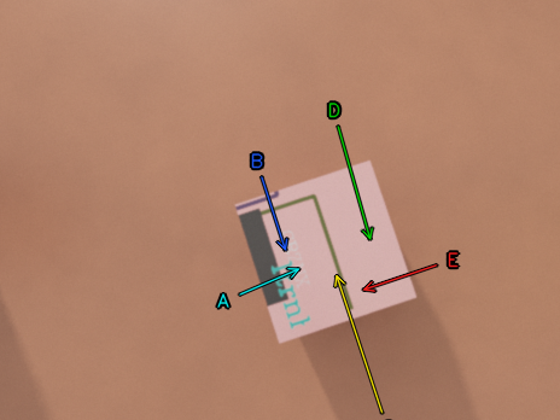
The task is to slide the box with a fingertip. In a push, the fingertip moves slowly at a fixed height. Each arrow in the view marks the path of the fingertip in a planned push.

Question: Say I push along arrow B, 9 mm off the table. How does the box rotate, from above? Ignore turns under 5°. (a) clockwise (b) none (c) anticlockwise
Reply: c
